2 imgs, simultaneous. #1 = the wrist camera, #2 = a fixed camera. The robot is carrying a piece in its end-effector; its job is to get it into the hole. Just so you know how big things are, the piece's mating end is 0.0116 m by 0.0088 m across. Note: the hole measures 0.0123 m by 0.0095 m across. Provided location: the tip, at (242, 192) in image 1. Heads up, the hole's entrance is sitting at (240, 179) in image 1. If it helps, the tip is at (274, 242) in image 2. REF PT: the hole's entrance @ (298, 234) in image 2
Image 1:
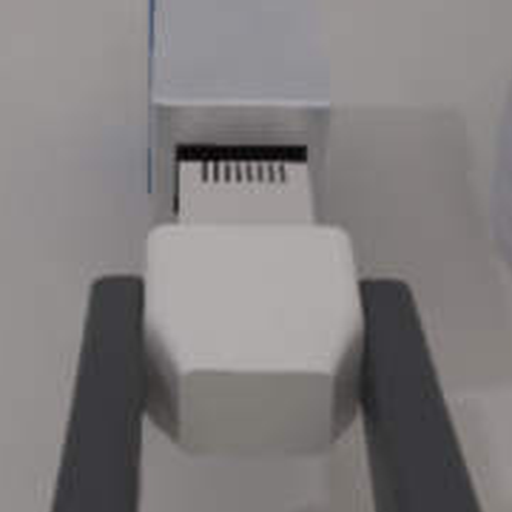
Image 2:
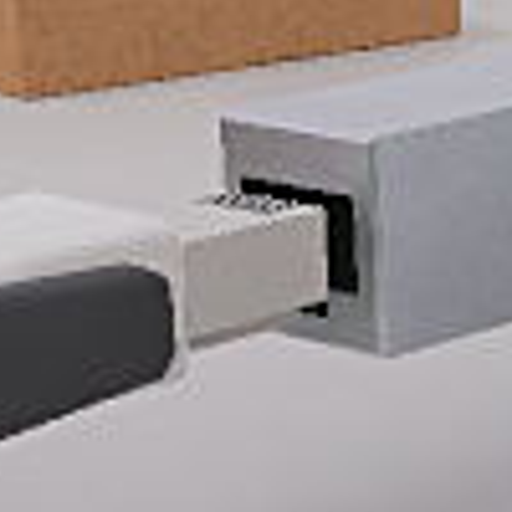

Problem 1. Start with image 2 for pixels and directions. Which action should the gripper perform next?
It's lined up and straight, so guide it straight in.
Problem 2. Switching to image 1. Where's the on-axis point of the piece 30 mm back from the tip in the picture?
(253, 386)
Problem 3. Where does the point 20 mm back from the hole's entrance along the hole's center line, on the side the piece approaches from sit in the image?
(247, 297)
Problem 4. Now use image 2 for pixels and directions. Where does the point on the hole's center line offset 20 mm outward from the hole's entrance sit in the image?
(79, 290)
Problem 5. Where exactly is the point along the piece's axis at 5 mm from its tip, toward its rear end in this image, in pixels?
(221, 255)
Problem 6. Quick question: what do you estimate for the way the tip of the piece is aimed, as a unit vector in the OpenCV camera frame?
[0.68, -0.21, 0.70]
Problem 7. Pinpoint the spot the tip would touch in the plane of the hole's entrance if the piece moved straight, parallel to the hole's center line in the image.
(299, 236)
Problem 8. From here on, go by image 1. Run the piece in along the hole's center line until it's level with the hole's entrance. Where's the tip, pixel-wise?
(241, 180)
